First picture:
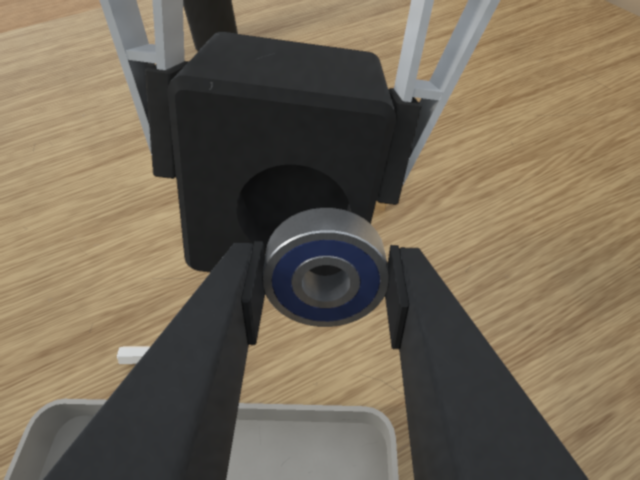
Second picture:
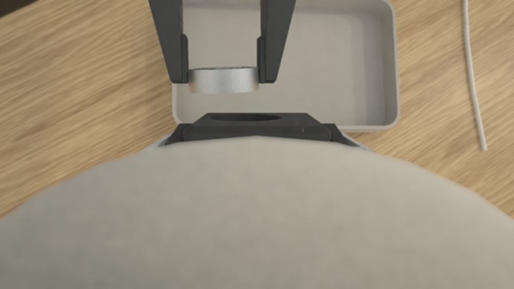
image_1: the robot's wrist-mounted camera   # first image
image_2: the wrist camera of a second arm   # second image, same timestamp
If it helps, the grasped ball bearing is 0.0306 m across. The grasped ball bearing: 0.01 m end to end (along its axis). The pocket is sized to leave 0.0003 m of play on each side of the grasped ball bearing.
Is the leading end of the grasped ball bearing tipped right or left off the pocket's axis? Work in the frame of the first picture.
Left
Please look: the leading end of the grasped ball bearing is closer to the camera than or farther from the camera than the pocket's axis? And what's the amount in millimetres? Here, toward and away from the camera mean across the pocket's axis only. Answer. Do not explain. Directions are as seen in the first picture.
Farther, 4.6 mm
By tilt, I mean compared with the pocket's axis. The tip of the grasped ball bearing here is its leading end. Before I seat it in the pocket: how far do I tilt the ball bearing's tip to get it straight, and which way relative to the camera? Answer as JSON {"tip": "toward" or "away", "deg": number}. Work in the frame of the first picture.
{"tip": "toward", "deg": 3}
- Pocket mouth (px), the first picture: (293, 215)
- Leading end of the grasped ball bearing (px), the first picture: (325, 258)
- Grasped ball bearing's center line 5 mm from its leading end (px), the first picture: (325, 271)
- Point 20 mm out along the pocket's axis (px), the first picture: (287, 264)
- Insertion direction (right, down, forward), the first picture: [0.03, -0.62, 0.78]
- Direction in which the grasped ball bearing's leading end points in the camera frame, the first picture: [-0.01, -0.58, 0.81]
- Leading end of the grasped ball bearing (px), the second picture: (224, 90)
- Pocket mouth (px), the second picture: (245, 117)
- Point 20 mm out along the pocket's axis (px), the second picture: (245, 70)
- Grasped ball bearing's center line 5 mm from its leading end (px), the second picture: (223, 78)
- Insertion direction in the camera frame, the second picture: [0.00, 0.99, 0.17]
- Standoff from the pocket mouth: 11.5 mm
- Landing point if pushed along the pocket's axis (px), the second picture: (224, 116)
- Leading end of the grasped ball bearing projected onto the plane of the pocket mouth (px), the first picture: (326, 231)
